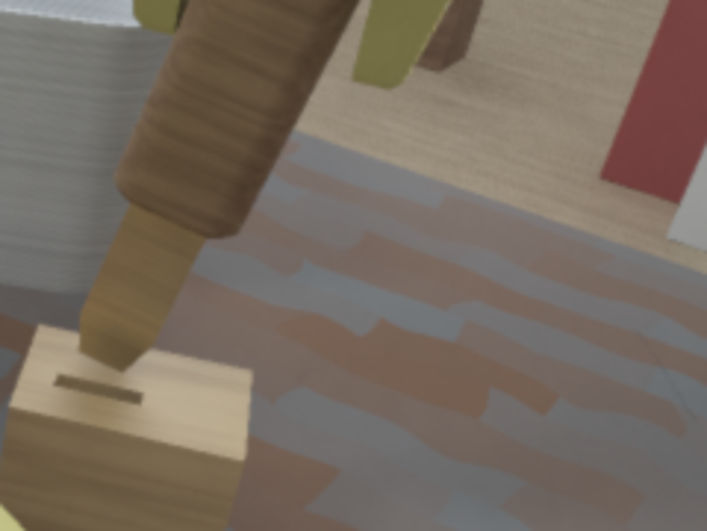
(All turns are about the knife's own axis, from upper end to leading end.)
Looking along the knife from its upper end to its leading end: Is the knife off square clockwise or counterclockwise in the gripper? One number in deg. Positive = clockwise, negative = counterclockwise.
-8

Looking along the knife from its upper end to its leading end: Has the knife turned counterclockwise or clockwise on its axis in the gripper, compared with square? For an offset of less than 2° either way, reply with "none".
counterclockwise
